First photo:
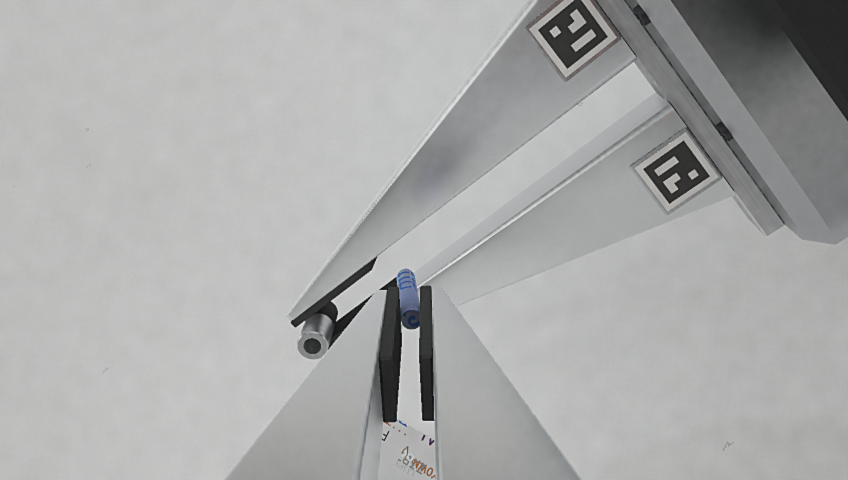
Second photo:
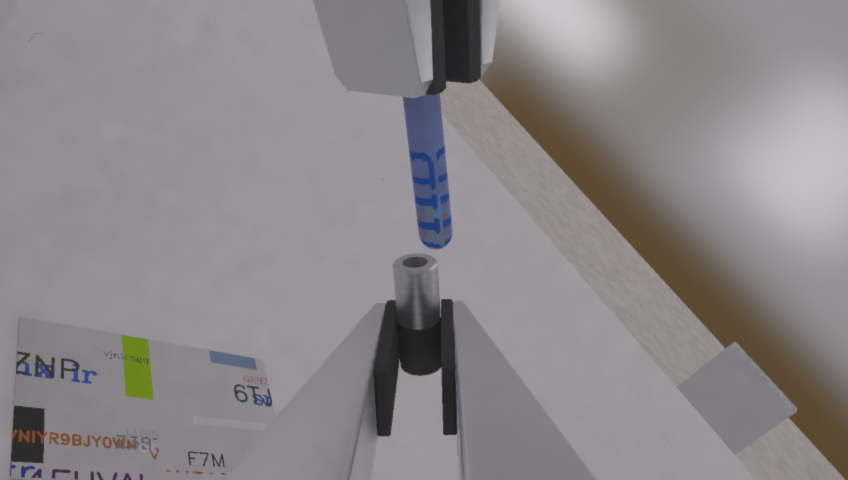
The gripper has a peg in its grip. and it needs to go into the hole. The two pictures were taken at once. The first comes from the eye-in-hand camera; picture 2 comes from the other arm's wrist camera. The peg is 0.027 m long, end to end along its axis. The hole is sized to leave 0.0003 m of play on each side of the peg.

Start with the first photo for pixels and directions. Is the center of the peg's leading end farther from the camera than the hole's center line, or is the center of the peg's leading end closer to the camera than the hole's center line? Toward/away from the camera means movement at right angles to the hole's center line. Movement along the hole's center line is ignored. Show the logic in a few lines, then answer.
The first photo: tip at (405, 274), hole at (312, 346)
The second photo: tip at (437, 247), hole at (415, 262)
Let g be the gap along the axis, d the offset away from the first photo's camera, and s the offset to the right in the first photo
s ≈ 19.7 mm
In the first photo it looks -23.3 mm out along the axis: 0.47 g + 0.88 d - 0.09 s = -23.3
In the second photo it looks 1.8 mm out along the axis: 0.9 g + 0.36 d - 0.23 s = 1.8
Solving: g = 21.4 mm, d = -35.9 mm
Answer: Closer
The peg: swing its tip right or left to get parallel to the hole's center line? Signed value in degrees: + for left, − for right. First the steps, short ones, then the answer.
Tip at (405, 274)
20 mm back along its center line: (409, 306)
If it were straight, that would be at (402, 307)
The difference has a component of 6.8 px right
At about 4.55 px/mm, that's 6.8 / 4.55 = 1.5 mm
Its tail end leans asin(1.5 / 20) = 4° that way, so its tip points left
Answer: -4
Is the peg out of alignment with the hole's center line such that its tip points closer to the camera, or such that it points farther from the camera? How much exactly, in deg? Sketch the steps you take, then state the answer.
Tip at (405, 274)
20 mm back along its center line: (409, 306)
If it were straight, that would be at (402, 307)
The difference has a component of 2.0 px closer to the camera
At about 4.21 px/mm, that's 2.0 / 4.21 = 0.5 mm
Its tail end leans asin(0.5 / 20) = 1° that way, so its tip points farther from the camera
Answer: Farther, 1 degree
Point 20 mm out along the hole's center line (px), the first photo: (300, 381)
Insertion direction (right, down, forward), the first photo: [0.00, -0.31, 0.95]
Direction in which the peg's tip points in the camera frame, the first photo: [-0.08, -0.30, 0.95]
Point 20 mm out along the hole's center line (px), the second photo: (408, 166)
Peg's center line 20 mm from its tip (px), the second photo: (421, 102)
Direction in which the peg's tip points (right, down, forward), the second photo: [0.10, 0.89, 0.45]
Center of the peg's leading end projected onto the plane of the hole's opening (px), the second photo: (443, 379)
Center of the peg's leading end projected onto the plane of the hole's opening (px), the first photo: (407, 247)
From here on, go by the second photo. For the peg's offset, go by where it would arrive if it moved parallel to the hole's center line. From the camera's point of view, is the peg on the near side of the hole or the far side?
The near side.
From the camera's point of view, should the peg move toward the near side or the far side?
Toward the far side.
